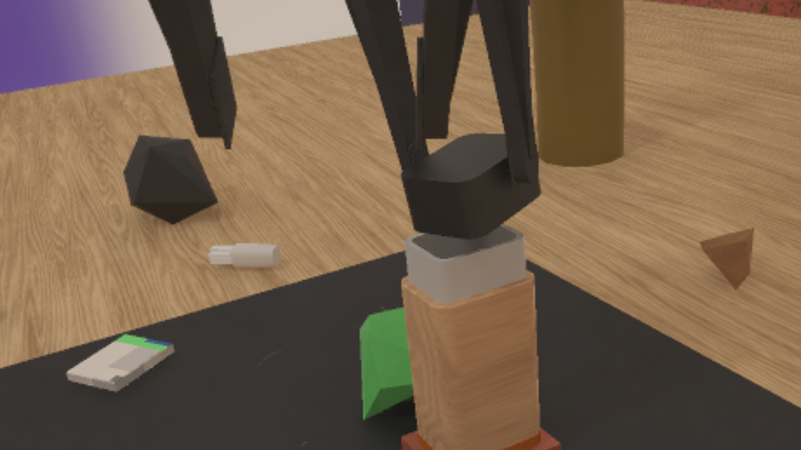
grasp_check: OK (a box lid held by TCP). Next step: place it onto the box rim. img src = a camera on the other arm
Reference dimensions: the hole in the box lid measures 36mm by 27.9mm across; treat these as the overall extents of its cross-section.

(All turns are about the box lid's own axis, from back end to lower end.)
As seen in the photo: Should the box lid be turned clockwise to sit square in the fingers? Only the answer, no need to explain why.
No
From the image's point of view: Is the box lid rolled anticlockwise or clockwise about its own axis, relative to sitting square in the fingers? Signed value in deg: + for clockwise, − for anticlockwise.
13
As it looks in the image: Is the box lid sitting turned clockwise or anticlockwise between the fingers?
Clockwise
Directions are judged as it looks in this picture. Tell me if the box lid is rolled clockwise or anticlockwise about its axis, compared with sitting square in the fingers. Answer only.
Clockwise
